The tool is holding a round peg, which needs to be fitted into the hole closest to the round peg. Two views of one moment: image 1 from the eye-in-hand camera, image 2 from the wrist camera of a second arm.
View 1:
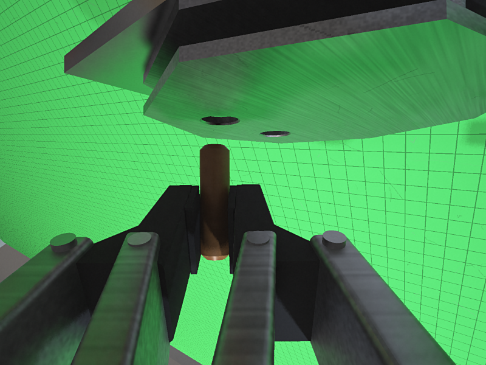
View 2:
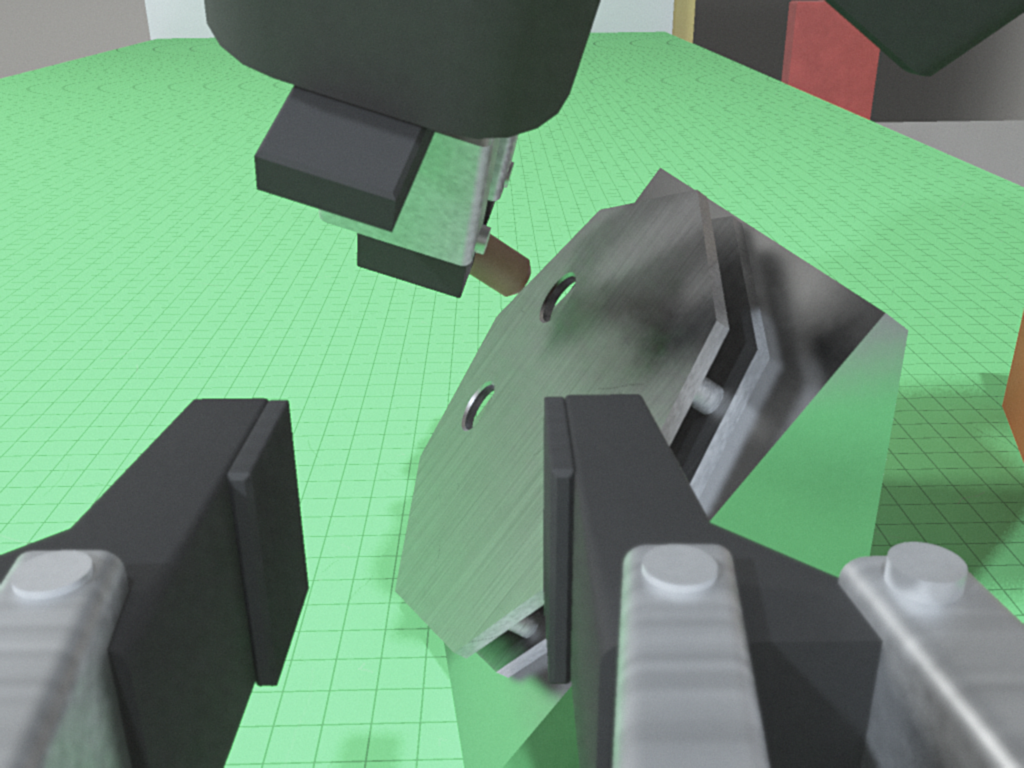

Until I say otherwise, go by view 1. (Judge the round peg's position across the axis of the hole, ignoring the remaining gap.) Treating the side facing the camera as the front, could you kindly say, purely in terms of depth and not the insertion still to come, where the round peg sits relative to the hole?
Behind it
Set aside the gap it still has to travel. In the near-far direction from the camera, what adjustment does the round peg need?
Move it nearer the camera.
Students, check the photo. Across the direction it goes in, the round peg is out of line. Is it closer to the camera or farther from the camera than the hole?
Farther
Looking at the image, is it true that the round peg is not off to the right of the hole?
Yes
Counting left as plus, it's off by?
1.8 mm
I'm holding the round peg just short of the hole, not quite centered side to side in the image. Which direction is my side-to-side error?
Leftward.
